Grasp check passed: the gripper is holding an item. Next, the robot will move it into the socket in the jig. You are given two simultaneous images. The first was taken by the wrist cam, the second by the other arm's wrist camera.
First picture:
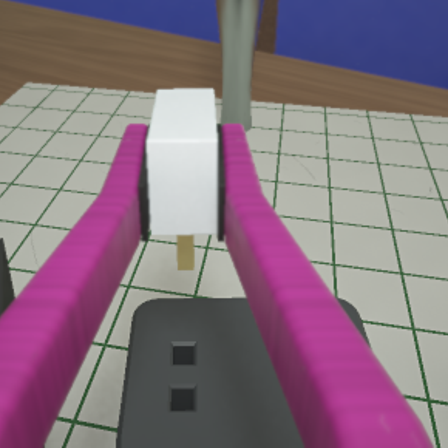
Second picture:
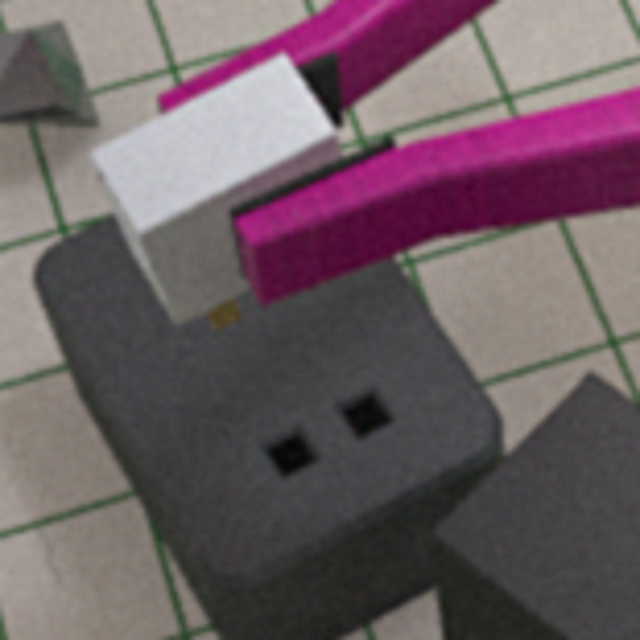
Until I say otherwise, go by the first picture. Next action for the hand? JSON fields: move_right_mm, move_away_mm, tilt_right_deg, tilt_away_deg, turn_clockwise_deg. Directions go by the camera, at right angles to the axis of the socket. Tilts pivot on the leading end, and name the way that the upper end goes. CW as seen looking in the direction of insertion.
{"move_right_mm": -1.6, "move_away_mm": -3.6, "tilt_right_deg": 0, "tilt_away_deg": -3, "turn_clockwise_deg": -1}
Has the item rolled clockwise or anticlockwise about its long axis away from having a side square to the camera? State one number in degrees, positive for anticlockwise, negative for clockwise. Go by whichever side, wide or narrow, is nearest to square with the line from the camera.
-2
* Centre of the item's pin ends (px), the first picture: (186, 246)
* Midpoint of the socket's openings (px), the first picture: (182, 374)
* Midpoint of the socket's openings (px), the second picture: (328, 432)
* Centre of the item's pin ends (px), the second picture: (265, 292)
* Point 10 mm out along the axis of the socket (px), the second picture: (320, 398)
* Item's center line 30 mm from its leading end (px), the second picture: (218, 161)
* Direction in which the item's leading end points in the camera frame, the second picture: [0.07, 0.45, 0.89]
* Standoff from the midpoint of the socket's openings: 39 mm
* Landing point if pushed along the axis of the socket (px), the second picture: (300, 437)
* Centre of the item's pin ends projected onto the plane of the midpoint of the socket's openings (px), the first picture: (188, 361)
